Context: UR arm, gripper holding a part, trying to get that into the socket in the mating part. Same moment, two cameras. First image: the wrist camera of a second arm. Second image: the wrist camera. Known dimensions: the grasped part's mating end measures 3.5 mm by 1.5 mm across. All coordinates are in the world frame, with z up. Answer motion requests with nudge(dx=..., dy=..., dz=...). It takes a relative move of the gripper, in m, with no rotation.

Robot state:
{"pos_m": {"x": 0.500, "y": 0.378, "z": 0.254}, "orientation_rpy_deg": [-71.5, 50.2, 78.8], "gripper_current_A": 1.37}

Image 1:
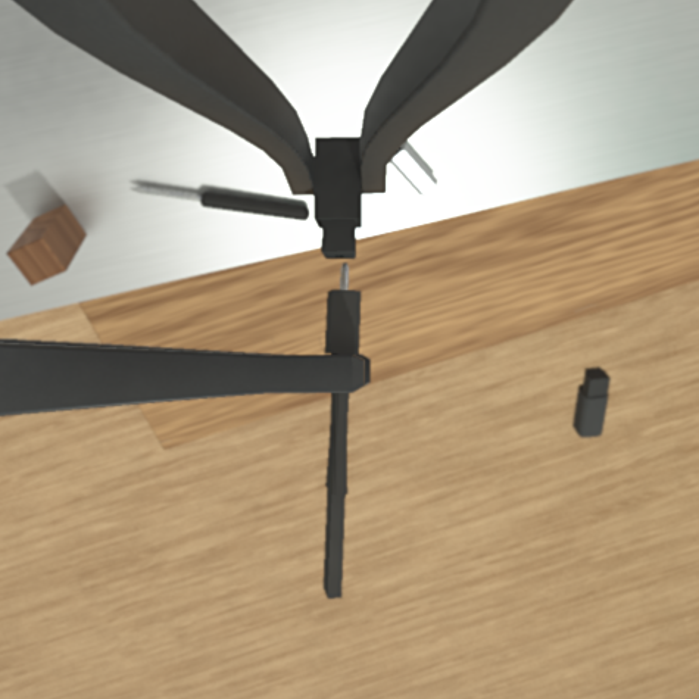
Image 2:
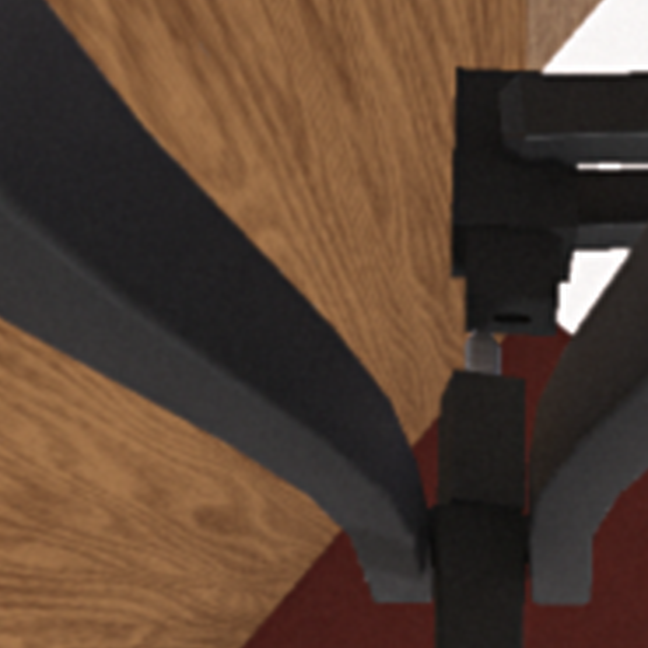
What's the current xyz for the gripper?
{"x": 0.500, "y": 0.378, "z": 0.254}
